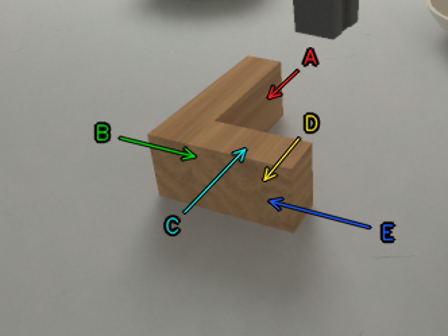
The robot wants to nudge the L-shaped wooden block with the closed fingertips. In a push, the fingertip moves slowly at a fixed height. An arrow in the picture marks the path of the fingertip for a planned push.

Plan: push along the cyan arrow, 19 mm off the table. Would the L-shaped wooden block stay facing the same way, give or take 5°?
No.
